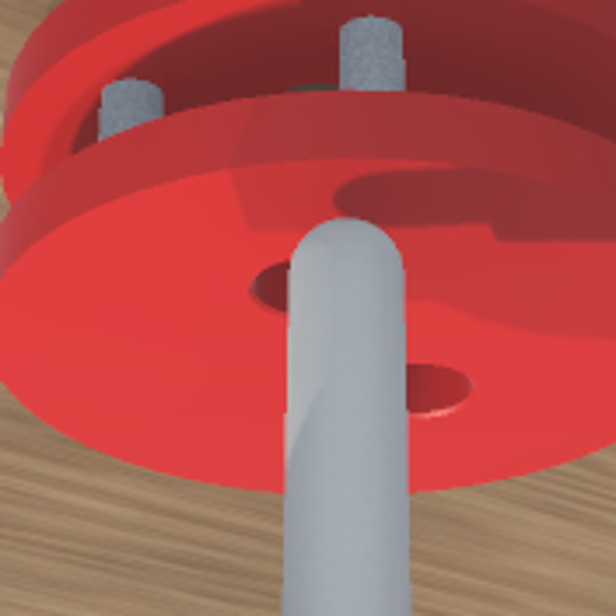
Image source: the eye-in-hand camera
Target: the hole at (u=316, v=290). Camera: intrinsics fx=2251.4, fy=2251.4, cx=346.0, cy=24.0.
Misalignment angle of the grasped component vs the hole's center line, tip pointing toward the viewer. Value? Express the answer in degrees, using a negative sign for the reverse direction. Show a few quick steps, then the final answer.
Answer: If it were straight, the grasped component would be seen about 60° from end-on
It's seen about 54° from end-on
Its rear end leans 60 - 54 = 6° toward the viewer, so its tip points away from the viewer
Answer: -6

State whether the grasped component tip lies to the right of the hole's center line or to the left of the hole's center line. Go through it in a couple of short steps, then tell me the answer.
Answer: Tip at (346, 229), hole at (316, 290)
Gap along the axis ≈ 2.4 mm
Pushed straight in, it lands at (346, 201)
Its miss has a component of 29.8 px to the right
Scale that way ≈ 13.14 px/mm
Offset = 29.8 / 13.14 = 2.3 mm
Answer: right

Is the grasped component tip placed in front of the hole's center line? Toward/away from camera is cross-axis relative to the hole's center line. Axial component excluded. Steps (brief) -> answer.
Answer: Tip at (346, 229), hole at (316, 290)
Gap along the axis ≈ 2.4 mm
Pushed straight in, it lands at (346, 201)
Its miss has a component of 89.4 px toward the viewer
Scale that way ≈ 6.45 px/mm
Offset = 89.4 / 6.45 = 13.9 mm
Answer: yes
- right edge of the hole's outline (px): (380, 290)
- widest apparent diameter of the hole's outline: 127 px
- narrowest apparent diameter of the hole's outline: 60 px
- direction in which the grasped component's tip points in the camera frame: [0.00, -0.75, 0.66]
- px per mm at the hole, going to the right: 12.7
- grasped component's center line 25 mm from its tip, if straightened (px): (349, 557)
